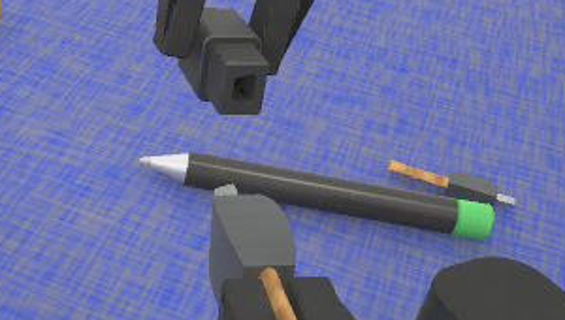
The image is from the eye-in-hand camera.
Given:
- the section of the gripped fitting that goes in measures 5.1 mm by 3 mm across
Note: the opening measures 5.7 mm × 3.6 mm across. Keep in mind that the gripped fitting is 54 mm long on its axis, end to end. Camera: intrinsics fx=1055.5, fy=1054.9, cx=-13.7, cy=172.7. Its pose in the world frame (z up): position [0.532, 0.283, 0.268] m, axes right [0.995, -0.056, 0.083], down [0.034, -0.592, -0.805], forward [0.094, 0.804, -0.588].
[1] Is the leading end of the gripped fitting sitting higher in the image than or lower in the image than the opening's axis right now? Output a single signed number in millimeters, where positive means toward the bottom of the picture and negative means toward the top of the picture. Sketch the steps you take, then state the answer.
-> Tip at (223,198), opening at (243,89)
Gap along the axis ≈ 22.0 mm
Pushed straight in, it lands at (189,136)
Its miss has a component of 46.0 px toward the bottom of the picture
Scale that way ≈ 5.38 px/mm
Offset = 46.0 / 5.38 = 8.6 mm
=> +8.6

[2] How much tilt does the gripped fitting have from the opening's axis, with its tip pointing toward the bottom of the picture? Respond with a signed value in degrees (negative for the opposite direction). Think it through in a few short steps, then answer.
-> Tip at (223,198)
30 mm back along its center line: (270,303)
If it were straight, that would be at (284,311)
The difference has a component of 7.9 px toward the top of the picture
At about 6.51 px/mm, that's 7.9 / 6.51 = 1.2 mm
Its tail end leans asin(1.2 / 30) = 2° that way, so its tip points toward the bottom of the picture
=> +2

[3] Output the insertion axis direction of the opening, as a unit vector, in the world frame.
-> [0.00, 0.99, -0.15]

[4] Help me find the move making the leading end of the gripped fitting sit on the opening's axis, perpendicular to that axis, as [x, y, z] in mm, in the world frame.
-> [7.9, 1.4, 9.0]

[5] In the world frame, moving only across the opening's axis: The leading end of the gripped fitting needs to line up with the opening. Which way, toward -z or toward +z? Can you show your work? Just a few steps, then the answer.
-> Move to the right ≈ 8.6 mm, along [1.00, 0.01, 0.07]
Move toward the bottom of the picture ≈ -8.5 mm, along [0.07, -0.15, -0.99]
z: 8.6 × 0.07 + -8.5 × -0.99 = 9.0 mm
=> +z

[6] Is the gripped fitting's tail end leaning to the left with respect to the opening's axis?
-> yes

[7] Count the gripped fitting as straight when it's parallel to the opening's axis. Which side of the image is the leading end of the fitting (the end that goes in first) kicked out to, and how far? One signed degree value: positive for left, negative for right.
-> -4°

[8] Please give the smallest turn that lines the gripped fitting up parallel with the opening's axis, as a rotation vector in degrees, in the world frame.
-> [2, 1, 4]
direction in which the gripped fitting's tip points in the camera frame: [0.00, -0.43, 0.90]
